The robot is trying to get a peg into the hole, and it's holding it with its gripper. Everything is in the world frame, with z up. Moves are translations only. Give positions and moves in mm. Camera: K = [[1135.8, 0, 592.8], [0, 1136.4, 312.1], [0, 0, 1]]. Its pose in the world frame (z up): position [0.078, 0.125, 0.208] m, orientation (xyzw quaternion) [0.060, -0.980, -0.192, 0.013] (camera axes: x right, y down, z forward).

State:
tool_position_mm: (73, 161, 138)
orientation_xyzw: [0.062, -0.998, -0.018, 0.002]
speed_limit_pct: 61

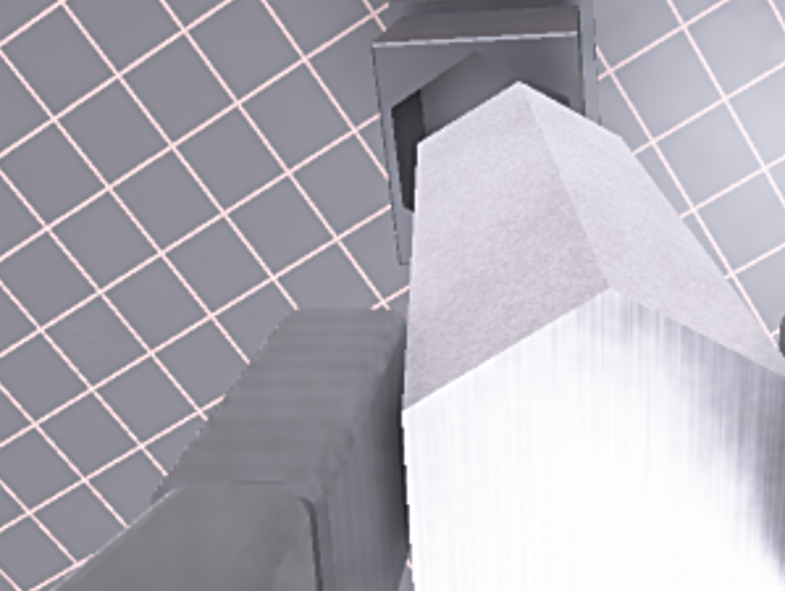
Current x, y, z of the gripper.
(73, 161, 138)
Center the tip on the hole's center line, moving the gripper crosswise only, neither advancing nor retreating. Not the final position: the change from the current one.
(6, 1, 0)
